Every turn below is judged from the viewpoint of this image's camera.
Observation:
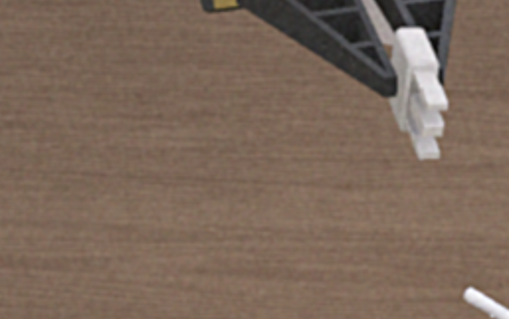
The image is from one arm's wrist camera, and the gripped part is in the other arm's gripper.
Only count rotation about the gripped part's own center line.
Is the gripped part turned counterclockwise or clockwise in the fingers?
clockwise
